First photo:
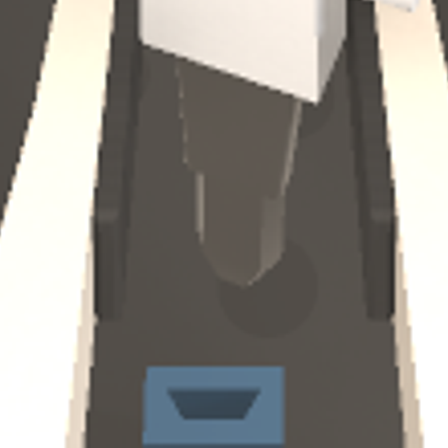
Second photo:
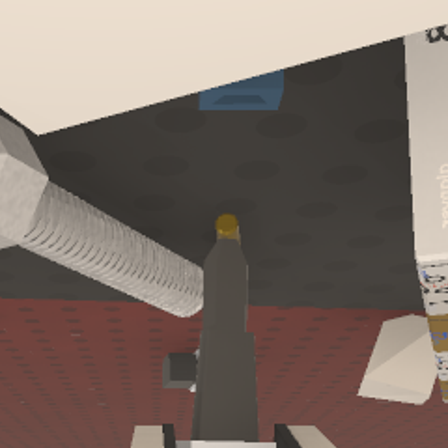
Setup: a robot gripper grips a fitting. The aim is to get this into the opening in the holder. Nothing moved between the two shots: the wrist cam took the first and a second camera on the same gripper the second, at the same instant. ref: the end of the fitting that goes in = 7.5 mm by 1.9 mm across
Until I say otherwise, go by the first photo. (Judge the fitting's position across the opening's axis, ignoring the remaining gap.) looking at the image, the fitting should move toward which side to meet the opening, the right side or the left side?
the left side
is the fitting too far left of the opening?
no
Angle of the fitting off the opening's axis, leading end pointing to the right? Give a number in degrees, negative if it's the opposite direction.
-2
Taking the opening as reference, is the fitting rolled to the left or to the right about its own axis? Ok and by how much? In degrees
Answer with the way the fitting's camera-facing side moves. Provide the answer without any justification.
21° left
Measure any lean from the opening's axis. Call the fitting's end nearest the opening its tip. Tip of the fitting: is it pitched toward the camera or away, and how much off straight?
Toward, 7°
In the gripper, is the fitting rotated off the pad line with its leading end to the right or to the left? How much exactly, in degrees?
1° left
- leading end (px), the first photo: (234, 278)
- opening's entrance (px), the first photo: (213, 404)
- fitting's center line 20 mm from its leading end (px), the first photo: (239, 122)
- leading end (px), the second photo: (229, 239)
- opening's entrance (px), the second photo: (240, 99)
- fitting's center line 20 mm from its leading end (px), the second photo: (226, 370)
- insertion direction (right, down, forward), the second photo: [-0.01, -0.99, 0.14]
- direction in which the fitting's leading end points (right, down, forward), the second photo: [0.02, -1.00, 0.01]
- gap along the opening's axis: 2.24 cm
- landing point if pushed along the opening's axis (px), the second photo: (227, 101)
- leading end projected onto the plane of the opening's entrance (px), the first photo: (236, 397)
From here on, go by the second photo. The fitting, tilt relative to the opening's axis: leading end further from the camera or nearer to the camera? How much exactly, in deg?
7° nearer
